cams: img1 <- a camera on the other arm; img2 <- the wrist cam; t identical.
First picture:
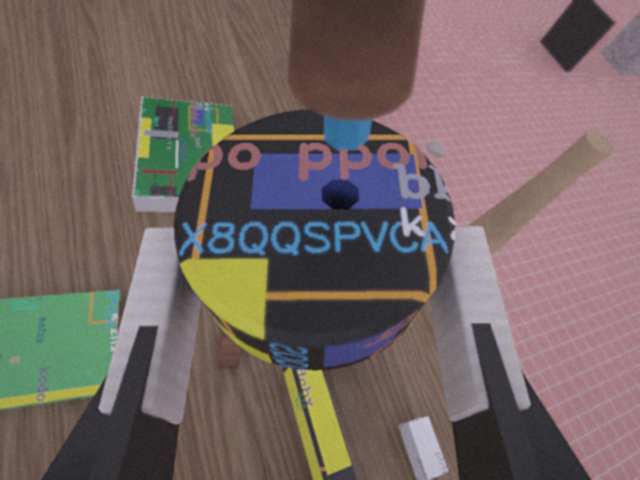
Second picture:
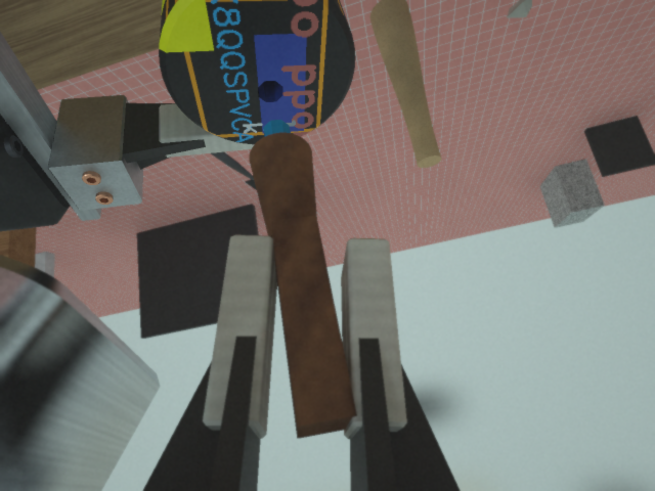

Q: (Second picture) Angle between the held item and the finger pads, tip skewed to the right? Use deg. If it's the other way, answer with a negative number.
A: -10.2

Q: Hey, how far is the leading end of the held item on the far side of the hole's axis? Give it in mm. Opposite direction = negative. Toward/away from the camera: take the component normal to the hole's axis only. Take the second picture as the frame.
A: 0.0

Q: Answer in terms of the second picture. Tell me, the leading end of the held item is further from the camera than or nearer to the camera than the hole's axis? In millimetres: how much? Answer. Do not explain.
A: 0.0 mm

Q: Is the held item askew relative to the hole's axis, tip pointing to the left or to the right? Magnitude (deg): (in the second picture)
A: 0.1° left

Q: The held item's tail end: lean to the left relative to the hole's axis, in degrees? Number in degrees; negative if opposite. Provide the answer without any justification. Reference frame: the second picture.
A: -0.1

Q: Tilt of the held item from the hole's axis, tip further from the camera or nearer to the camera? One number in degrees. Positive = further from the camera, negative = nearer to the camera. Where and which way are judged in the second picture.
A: -0.1
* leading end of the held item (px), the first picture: [345, 134]
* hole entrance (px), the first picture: [340, 194]
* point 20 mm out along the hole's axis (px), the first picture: [350, 80]
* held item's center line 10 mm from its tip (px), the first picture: [352, 60]
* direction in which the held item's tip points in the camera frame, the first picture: [-0.01, 0.49, 0.87]
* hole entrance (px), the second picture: [270, 91]
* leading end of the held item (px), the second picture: [276, 129]
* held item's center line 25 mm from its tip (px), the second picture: [292, 226]
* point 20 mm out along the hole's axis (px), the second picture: [280, 156]
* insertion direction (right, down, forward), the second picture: [-0.17, -0.84, 0.51]
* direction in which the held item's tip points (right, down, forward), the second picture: [-0.18, -0.84, 0.51]
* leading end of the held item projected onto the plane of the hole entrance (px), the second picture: [270, 91]
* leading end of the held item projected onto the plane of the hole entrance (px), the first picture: [340, 194]
